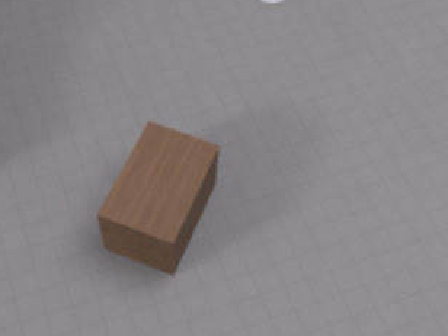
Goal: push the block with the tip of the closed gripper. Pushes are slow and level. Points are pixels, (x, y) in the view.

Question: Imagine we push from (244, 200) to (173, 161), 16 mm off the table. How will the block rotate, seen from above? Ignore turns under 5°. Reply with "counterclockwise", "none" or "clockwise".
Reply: counterclockwise
